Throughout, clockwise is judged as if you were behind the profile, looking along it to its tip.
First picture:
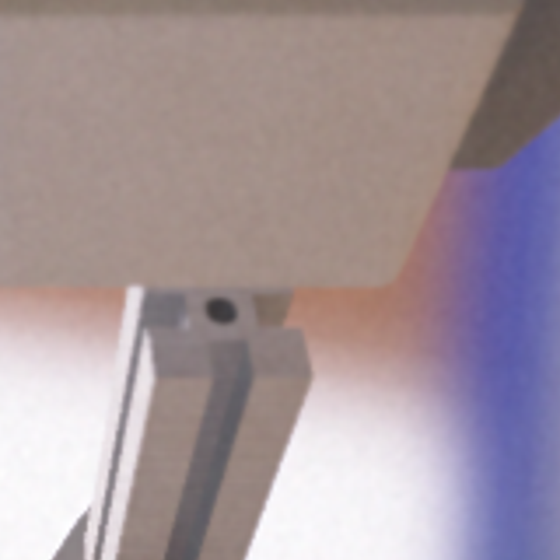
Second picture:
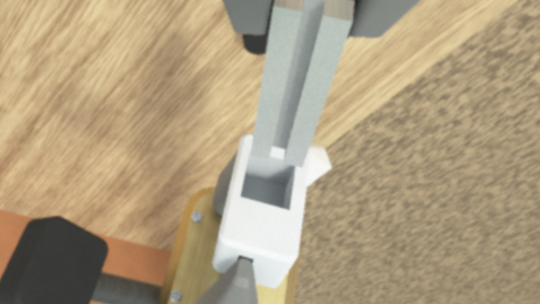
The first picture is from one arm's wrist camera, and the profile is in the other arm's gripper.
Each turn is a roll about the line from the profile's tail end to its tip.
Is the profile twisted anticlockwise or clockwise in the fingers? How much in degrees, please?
clockwise, 13°

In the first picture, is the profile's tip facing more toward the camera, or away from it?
toward

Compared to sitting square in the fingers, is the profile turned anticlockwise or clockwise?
clockwise
